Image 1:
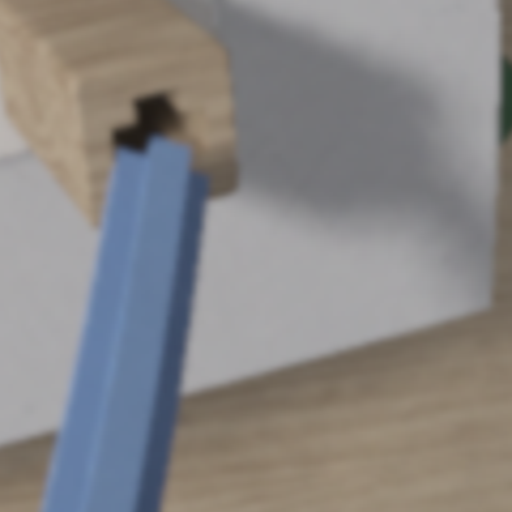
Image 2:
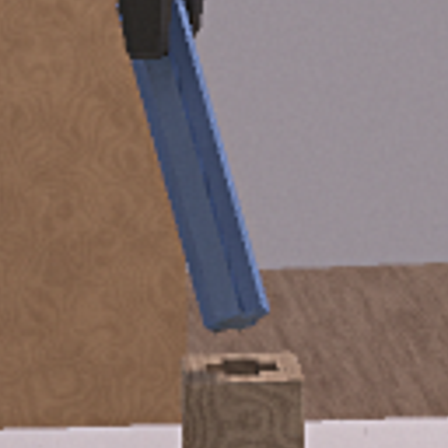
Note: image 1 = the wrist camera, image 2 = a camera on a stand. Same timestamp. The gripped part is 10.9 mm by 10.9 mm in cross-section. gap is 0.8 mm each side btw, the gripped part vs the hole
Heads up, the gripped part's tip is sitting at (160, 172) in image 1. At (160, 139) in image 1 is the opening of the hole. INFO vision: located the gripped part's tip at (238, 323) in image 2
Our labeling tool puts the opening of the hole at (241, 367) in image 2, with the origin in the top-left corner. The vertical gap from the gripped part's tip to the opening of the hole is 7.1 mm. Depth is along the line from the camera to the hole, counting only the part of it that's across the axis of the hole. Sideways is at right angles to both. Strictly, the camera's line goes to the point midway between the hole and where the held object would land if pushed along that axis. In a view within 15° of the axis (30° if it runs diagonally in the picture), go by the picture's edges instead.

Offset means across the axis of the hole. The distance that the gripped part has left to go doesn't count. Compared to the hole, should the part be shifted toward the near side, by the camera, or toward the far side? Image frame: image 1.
Toward the far side, 1.4 mm.

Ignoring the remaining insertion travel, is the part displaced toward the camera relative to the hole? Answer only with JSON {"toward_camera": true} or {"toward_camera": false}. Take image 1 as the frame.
{"toward_camera": true}

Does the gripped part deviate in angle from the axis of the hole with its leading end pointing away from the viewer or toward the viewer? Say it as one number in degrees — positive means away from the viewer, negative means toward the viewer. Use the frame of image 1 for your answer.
6

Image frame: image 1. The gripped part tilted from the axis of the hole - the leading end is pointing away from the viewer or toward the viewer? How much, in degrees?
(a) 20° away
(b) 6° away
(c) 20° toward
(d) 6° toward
b

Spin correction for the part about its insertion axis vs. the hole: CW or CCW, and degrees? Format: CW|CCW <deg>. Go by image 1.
CCW 17

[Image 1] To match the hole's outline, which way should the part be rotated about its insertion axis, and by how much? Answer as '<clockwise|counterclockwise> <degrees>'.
counterclockwise 17

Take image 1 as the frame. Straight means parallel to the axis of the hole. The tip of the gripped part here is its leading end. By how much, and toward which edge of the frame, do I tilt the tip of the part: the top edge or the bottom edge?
32° toward the bottom edge
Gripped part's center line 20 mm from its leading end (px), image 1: (140, 298)
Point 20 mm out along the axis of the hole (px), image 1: (230, 214)
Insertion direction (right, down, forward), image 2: [0.03, 0.95, 0.32]
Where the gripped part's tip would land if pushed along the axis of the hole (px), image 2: (238, 363)
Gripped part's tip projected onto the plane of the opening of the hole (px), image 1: (137, 147)
